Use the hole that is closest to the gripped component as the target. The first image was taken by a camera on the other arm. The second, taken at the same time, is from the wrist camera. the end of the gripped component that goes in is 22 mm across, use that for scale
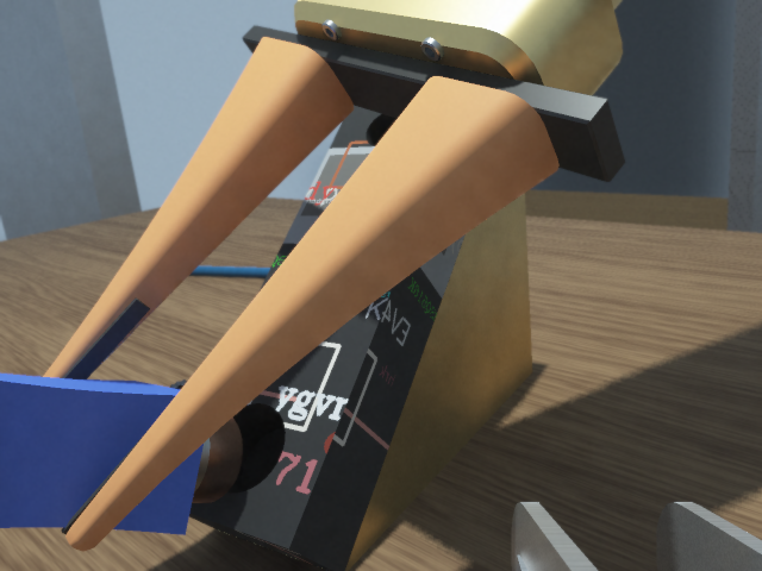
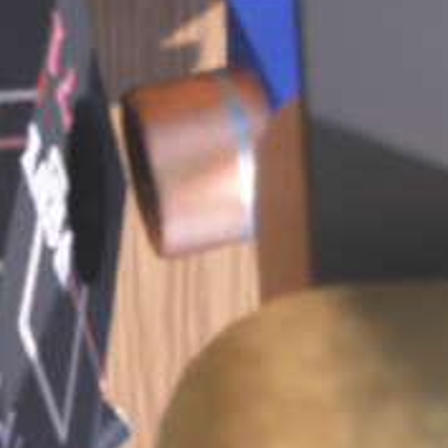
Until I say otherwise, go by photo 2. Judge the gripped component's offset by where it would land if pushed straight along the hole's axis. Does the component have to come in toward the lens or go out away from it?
in
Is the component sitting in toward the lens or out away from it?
out
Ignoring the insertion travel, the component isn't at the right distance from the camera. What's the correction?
Bring it closer to the camera.
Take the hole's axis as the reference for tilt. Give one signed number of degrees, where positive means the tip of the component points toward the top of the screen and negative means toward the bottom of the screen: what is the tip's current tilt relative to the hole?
-10
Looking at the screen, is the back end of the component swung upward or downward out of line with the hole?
upward
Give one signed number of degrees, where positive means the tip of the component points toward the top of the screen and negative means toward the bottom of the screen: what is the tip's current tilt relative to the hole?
-10
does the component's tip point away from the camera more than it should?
no
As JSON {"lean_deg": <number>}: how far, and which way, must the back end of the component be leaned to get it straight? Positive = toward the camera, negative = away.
{"lean_deg": 18}
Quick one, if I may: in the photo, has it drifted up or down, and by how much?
Up, 1.4 mm
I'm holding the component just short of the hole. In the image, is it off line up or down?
up
